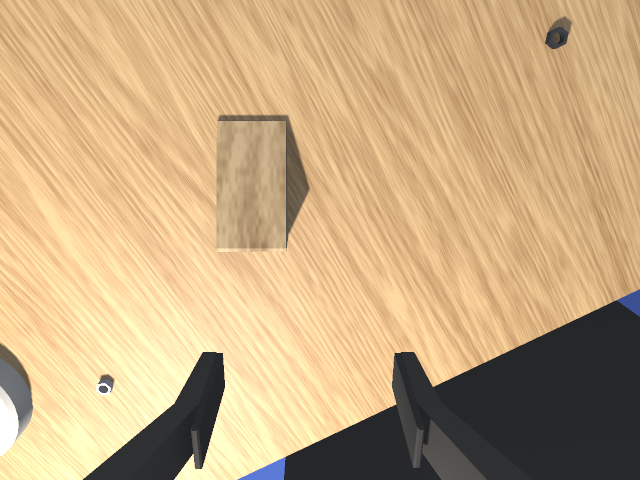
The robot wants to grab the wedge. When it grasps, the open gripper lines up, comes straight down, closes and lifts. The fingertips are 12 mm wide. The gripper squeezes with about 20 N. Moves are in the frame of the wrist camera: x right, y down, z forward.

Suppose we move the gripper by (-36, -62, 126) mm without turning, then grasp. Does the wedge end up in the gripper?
Yes

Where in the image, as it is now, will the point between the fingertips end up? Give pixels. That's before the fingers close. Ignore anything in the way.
(252, 200)

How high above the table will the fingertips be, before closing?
16 mm

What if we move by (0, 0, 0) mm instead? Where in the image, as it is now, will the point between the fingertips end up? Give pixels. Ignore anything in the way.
(308, 369)

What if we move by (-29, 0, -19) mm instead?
(196, 390)

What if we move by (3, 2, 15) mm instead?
(319, 362)

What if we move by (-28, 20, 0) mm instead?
(217, 436)
